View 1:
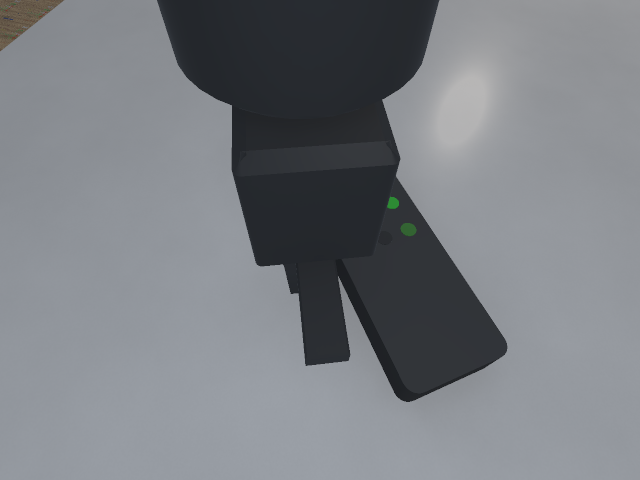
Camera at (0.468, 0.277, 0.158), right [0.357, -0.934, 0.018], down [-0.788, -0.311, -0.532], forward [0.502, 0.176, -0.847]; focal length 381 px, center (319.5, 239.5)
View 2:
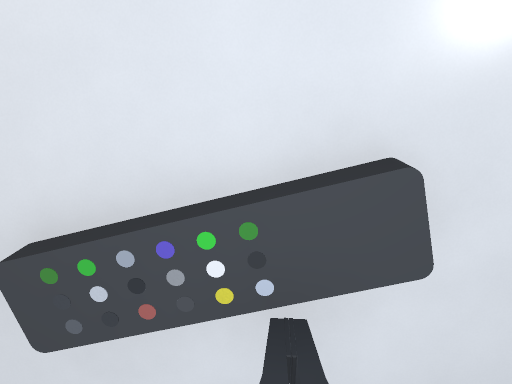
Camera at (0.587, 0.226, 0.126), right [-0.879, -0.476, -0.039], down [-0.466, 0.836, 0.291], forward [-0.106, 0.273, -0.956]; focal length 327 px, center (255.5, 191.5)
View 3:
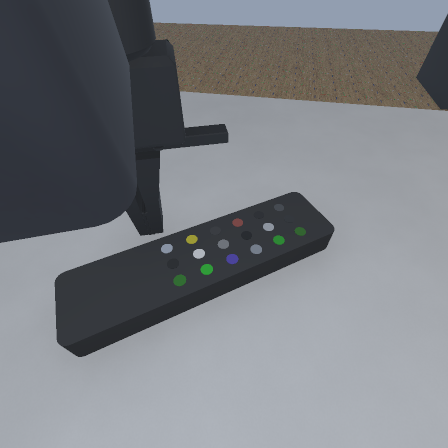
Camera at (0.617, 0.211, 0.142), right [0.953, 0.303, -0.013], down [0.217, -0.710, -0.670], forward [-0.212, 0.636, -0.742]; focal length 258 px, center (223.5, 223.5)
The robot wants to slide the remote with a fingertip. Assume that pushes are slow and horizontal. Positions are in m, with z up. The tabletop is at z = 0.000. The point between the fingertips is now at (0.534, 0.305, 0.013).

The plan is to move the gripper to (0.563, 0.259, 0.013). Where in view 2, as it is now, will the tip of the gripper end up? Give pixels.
(282, 208)

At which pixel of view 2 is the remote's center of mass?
(209, 259)

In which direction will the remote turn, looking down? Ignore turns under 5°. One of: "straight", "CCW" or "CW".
CCW

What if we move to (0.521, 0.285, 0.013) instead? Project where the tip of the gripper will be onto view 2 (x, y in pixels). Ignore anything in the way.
(342, 308)
